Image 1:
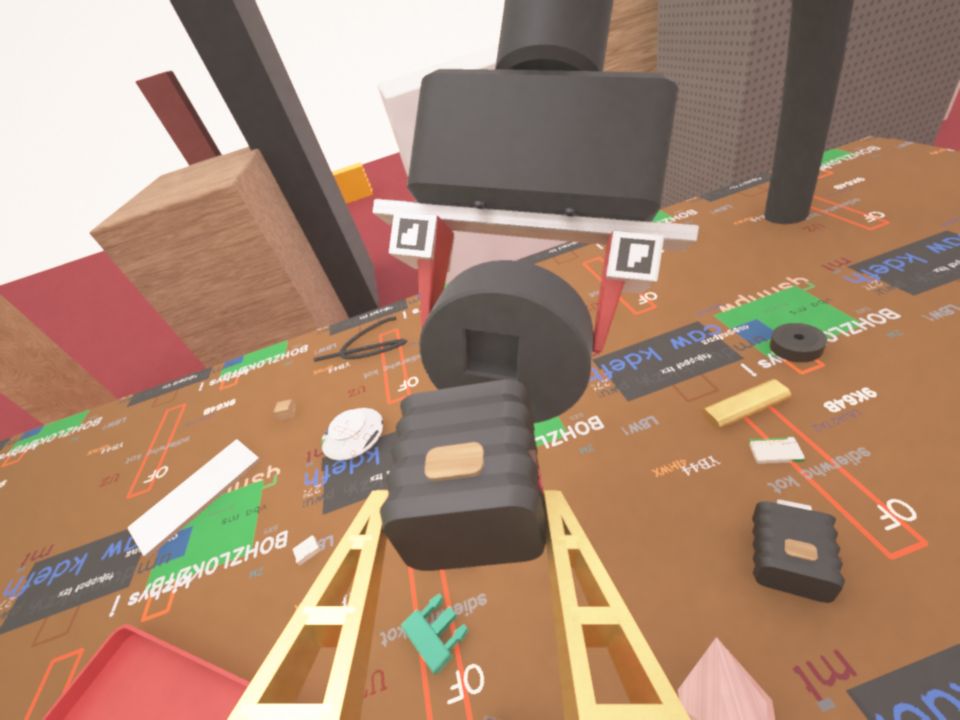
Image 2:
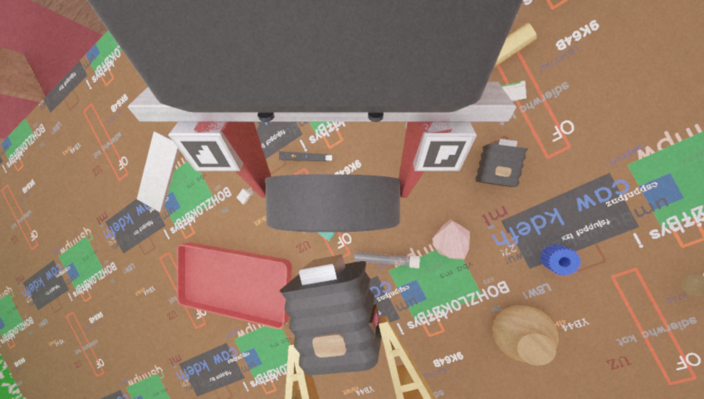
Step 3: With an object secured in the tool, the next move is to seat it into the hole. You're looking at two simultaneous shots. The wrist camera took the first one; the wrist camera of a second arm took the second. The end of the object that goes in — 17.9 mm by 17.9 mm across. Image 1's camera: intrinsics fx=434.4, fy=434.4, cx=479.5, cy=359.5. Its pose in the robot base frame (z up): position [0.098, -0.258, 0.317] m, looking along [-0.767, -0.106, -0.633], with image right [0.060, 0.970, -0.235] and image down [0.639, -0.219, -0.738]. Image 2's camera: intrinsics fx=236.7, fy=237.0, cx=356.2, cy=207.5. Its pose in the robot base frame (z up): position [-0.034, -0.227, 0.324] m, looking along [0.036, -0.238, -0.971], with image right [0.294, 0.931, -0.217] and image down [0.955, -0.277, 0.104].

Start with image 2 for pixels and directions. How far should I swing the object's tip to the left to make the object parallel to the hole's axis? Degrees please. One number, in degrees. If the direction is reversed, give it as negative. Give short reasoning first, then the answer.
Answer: Tip at [321, 261]
30 mm back along its center line: [335, 317]
If it were straight, that would be at [322, 318]
The difference has a component of 13.5 px to the right
At about 1.93 px/mm, that's 13.5 / 1.93 = 7.0 mm
Its tail end leans asin(7.0 / 30) = 13° that way, so its tip points to the left
=> -13
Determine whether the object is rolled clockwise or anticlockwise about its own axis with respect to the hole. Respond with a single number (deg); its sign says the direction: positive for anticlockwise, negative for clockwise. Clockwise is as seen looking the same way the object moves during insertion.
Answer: 11
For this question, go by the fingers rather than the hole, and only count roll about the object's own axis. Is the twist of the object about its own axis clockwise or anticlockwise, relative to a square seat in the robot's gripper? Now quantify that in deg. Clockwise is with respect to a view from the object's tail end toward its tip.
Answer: Anticlockwise, 12°
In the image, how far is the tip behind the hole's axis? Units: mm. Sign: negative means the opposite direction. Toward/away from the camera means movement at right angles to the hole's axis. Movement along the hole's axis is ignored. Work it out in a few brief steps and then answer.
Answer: Image 2: tip at [321, 261], hole at [326, 224]
Image 1: tip at [469, 403], hole at [491, 355]
Let g be the gap along the axis, d the offset away from image 2's camera, and s the offset to the right in image 2
s ≈ -2.3 mm
In image 2 it looks 19.2 mm out along the axis: 0.99 g - 0.11 d = 19.2
In image 1 it looks 18.1 mm out along the axis: 0.65 g + 0.75 d - 0.09 s = 18.1
Solving: g = 20.1 mm, d = 6.4 mm
=> 6.4
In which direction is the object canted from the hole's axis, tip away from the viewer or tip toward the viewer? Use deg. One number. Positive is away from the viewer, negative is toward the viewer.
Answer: 2
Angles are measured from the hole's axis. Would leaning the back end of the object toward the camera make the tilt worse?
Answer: Yes
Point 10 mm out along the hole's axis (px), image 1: [484, 373]
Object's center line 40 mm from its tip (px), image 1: [466, 508]
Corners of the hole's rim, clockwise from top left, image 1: [464, 331], [518, 338], [515, 379], [466, 371]
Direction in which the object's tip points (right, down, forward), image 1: [0.00, -0.64, 0.77]
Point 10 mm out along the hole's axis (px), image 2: [326, 244]
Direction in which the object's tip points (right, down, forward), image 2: [-0.24, -0.97, -0.03]
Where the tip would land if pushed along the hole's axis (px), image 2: [321, 223]
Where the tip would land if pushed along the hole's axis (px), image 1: [482, 367]
